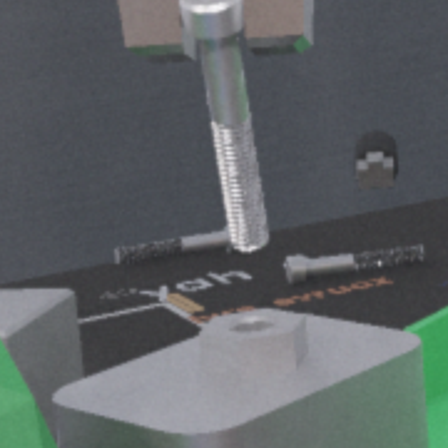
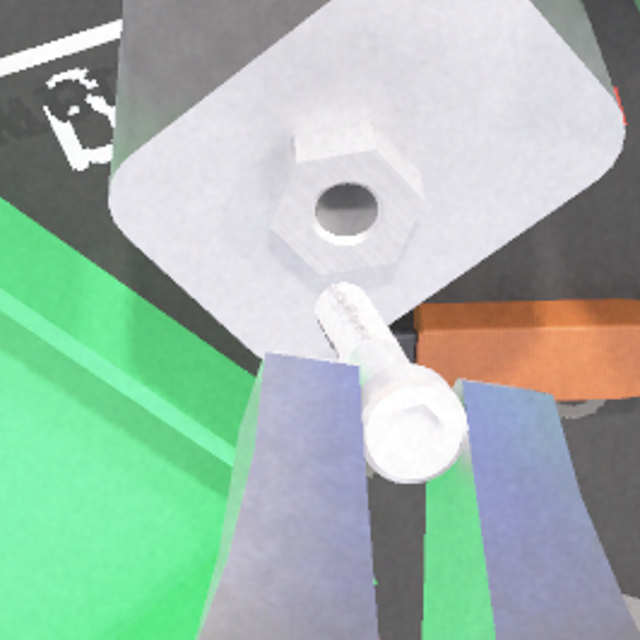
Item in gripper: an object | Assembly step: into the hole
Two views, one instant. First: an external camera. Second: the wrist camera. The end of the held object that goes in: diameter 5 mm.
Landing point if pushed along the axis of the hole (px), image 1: (257, 315)
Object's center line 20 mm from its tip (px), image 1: (229, 109)
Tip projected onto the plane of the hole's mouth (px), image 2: (336, 246)
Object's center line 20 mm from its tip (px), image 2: (378, 370)
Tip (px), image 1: (250, 240)
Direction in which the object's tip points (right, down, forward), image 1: [0.10, 0.85, 0.51]
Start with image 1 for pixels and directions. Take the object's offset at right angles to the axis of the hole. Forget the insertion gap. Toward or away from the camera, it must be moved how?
Toward the camera
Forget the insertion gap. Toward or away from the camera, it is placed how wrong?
Too far away from the camera
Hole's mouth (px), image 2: (347, 213)
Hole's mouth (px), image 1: (252, 324)
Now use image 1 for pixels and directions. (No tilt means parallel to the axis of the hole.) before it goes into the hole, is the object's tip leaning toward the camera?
no
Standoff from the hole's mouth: 10.1 mm
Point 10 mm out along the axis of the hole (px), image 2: (354, 275)
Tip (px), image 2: (342, 309)
